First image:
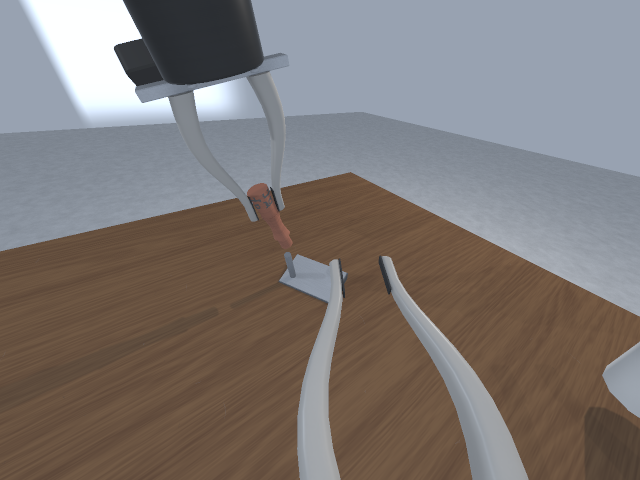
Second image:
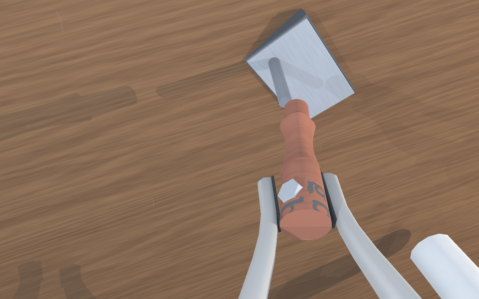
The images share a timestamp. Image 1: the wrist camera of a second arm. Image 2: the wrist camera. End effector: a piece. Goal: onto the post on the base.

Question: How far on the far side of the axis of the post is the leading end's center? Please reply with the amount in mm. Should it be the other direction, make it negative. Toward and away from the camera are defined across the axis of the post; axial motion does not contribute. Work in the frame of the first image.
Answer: 4.9
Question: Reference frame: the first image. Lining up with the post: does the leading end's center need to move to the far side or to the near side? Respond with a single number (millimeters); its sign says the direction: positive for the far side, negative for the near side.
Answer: -4.9
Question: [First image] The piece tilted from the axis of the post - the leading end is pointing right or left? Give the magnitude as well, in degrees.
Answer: 10° right
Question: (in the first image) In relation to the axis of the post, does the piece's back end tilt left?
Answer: Yes
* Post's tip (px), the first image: [287, 254]
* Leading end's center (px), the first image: [286, 244]
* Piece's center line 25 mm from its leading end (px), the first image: [278, 229]
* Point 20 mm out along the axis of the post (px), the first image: [284, 243]
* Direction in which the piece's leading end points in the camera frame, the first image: [0.23, 0.63, 0.74]
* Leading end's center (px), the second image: [296, 108]
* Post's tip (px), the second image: [285, 102]
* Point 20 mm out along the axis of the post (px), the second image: [292, 124]
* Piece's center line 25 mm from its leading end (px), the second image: [298, 137]
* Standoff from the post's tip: 12.2 mm
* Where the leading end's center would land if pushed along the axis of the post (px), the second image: [291, 95]
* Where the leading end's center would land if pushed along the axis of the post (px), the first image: [288, 250]
